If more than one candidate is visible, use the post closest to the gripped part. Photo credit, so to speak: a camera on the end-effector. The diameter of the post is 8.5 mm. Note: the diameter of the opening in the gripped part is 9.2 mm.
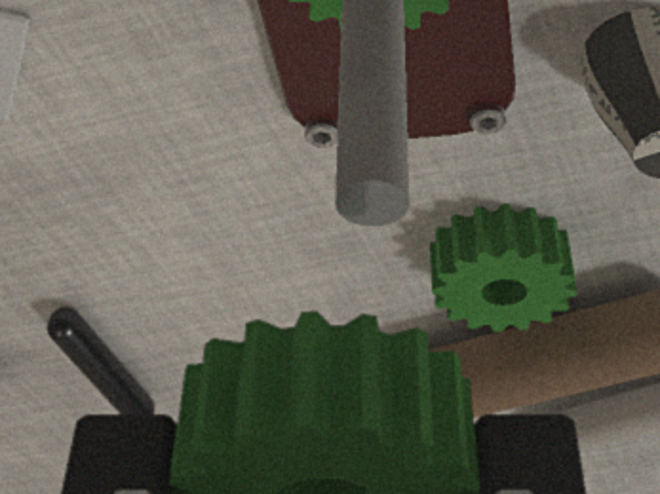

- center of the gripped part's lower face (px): x=327, y=389
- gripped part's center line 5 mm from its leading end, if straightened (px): x=325, y=442
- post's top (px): x=372, y=204
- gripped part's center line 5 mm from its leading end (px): x=325, y=442
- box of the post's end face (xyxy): [335, 180, 409, 226]

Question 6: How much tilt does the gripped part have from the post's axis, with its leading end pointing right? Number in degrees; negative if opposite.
-0.6

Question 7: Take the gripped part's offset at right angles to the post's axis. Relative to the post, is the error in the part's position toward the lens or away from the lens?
Away from the lens
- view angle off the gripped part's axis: 63.8 degrees

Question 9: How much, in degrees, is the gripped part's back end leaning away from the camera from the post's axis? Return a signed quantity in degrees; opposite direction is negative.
0.5
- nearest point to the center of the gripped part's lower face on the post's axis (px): x=372, y=381
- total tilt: 0.8 degrees
